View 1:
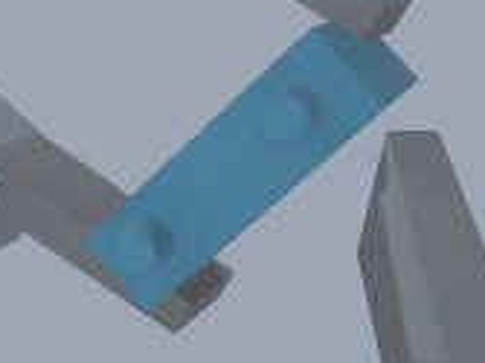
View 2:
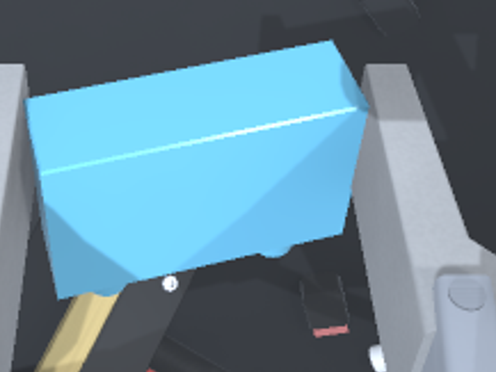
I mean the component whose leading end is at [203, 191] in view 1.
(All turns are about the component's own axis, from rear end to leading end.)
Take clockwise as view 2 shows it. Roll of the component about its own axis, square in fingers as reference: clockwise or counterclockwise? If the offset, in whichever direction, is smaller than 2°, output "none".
counterclockwise
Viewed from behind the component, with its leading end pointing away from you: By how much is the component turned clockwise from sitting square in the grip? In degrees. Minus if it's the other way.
-15.2
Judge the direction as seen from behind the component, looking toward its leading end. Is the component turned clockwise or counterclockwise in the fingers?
counterclockwise
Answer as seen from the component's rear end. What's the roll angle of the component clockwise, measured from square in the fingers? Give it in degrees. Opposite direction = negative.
-15.2
